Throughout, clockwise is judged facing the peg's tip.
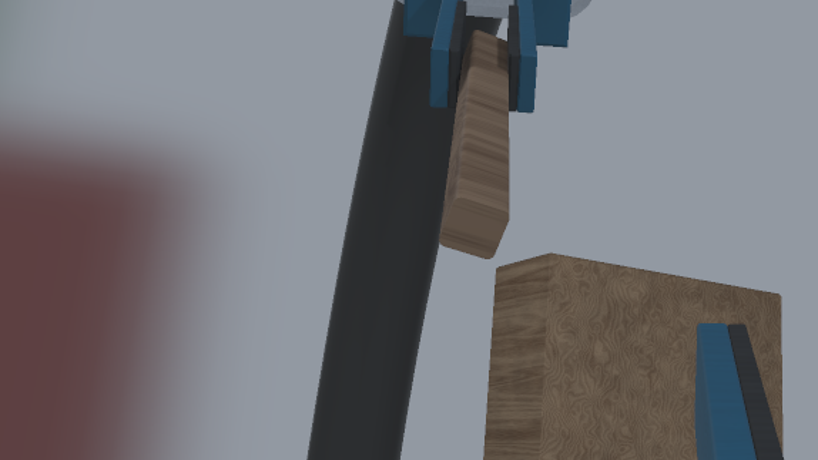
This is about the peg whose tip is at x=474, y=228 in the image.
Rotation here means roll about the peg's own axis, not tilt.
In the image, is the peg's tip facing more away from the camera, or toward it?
toward
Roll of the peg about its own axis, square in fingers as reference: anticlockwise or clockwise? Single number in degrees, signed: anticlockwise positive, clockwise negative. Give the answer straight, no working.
-17.4
